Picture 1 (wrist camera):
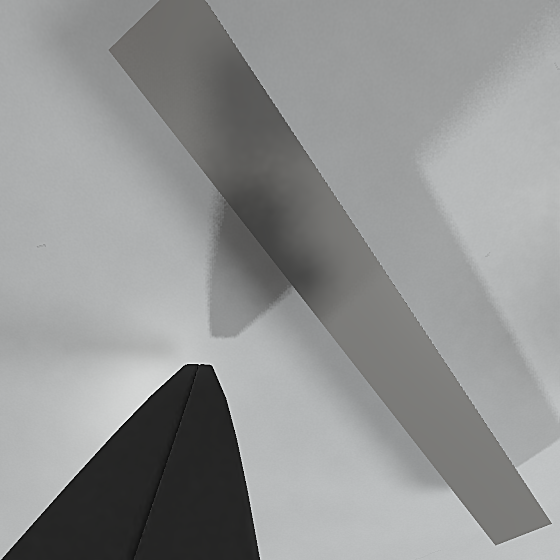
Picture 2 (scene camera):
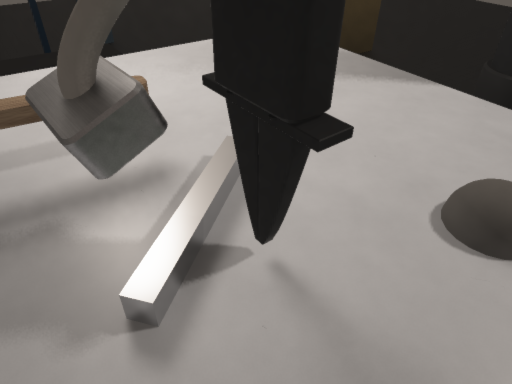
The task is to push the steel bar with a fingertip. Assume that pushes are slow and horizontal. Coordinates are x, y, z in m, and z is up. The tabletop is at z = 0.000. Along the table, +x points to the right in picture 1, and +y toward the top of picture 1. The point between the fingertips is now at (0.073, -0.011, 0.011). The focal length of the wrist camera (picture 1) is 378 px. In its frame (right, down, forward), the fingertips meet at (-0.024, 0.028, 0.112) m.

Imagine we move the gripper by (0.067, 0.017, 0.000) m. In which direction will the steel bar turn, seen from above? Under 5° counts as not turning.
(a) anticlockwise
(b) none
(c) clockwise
b

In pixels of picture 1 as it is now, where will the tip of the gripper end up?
(435, 325)
